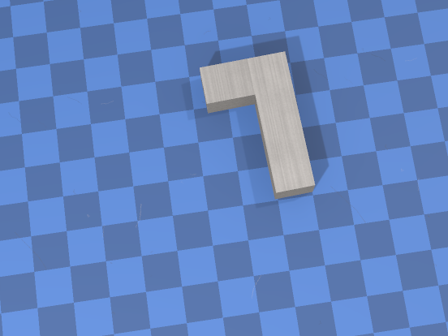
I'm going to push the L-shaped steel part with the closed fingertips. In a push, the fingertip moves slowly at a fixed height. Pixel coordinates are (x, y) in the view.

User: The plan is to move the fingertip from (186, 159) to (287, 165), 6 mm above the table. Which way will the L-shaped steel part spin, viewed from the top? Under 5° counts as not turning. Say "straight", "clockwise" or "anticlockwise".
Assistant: anticlockwise
